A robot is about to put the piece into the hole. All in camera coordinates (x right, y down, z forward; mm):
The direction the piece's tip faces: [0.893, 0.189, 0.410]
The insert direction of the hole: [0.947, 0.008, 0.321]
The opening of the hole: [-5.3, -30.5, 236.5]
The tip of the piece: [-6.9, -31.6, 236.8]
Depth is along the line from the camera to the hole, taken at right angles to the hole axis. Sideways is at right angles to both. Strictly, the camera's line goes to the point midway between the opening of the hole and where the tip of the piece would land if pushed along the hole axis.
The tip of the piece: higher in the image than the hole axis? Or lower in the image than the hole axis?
higher
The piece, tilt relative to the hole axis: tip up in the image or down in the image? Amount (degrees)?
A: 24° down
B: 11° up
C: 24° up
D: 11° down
D
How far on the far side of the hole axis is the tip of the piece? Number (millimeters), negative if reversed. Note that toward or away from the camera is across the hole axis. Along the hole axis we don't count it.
1.0
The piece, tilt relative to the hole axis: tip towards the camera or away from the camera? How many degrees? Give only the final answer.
4° away
